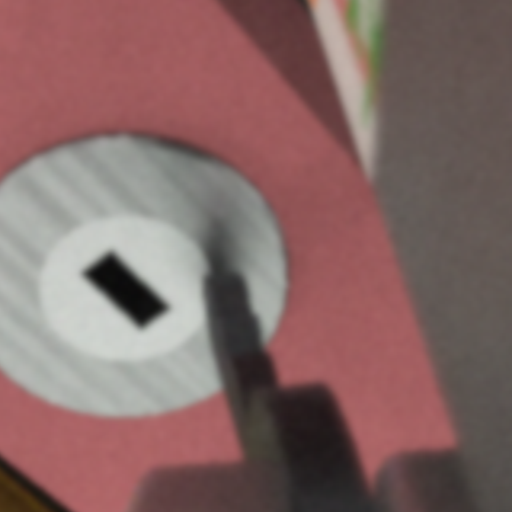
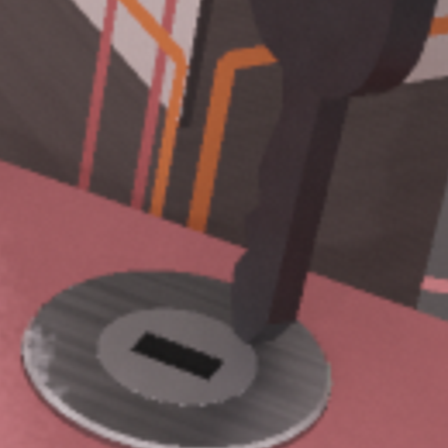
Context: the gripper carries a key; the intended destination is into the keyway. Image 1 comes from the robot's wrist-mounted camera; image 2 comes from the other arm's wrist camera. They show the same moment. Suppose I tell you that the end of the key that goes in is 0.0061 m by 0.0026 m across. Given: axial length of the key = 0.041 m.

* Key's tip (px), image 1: [219, 285]
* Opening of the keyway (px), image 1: [126, 290]
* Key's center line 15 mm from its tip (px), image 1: [257, 401]
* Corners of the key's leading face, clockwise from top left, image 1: [200, 275], [236, 271], [237, 294], [202, 298]
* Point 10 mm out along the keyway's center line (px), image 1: [130, 375]
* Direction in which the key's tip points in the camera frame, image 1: [-0.18, -0.57, 0.80]
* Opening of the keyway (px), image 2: [177, 356]
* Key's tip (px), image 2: [253, 336]
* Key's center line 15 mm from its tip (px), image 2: [293, 162]
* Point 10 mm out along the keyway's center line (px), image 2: [197, 247]
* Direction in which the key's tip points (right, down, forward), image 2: [-0.08, 0.82, 0.57]
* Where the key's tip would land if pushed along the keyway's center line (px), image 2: [252, 339]
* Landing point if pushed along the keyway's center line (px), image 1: [219, 282]
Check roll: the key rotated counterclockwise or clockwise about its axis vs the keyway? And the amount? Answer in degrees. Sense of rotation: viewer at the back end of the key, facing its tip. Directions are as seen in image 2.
37° clockwise
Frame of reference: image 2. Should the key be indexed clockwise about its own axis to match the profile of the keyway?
No
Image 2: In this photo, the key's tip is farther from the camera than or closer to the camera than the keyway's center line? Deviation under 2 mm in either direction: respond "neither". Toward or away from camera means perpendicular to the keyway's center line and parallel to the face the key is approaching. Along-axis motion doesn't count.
Farther
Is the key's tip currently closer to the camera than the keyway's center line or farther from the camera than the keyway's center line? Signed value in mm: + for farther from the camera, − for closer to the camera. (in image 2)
+3.9
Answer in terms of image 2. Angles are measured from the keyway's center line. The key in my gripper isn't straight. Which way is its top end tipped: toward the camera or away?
Away from the camera.
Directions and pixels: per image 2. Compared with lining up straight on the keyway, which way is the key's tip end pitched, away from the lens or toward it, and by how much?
Toward the lens, 6°
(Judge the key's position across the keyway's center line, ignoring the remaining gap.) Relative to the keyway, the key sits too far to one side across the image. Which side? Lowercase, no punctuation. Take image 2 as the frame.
right
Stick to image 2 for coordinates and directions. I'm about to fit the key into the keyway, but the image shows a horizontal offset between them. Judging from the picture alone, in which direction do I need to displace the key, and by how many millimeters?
Left, 5.3 mm.
